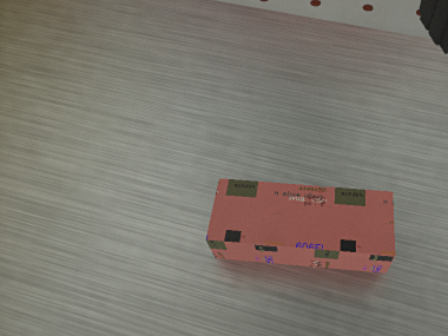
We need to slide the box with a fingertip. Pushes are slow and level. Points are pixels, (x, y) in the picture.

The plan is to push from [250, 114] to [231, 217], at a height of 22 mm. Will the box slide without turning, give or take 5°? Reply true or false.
false
